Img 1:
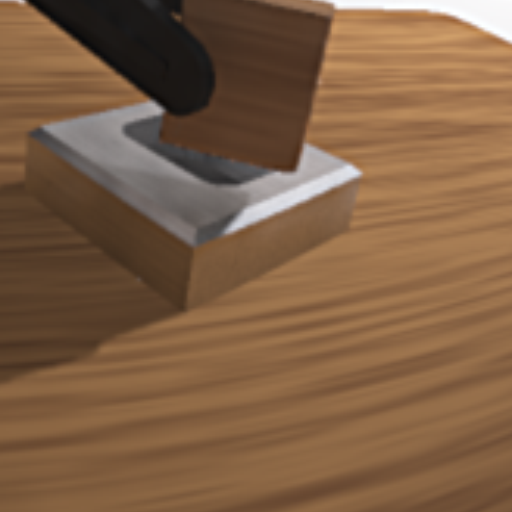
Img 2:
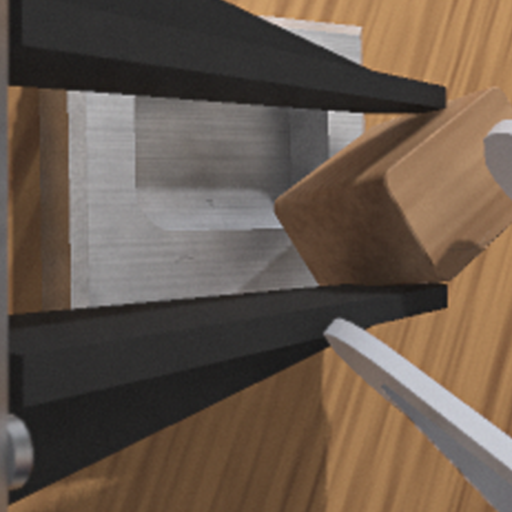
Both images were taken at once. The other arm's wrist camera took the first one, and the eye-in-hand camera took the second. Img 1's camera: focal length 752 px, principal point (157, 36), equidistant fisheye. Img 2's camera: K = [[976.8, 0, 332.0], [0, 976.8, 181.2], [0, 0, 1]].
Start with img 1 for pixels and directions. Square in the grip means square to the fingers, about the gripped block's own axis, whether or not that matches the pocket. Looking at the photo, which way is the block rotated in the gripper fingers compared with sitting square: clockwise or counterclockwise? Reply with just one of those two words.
counterclockwise
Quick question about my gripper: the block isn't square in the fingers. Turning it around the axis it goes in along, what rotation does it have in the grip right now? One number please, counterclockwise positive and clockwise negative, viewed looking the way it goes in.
32°
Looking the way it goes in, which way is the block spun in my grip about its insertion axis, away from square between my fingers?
Counterclockwise
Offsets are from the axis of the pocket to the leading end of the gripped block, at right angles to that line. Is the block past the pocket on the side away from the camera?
No
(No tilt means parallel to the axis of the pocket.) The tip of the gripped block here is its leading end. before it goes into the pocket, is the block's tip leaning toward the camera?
yes
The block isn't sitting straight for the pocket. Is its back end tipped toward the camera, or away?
Away
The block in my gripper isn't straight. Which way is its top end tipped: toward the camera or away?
Away from the camera.
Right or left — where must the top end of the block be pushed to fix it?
It must be pushed to the left.
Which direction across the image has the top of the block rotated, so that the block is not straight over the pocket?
Right
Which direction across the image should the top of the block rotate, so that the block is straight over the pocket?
Left
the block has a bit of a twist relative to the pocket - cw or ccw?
ccw
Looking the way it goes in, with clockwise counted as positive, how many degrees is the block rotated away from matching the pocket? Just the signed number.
-32
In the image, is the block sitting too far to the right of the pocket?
Yes
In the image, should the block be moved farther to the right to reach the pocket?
No
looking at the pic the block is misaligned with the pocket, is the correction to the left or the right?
to the left
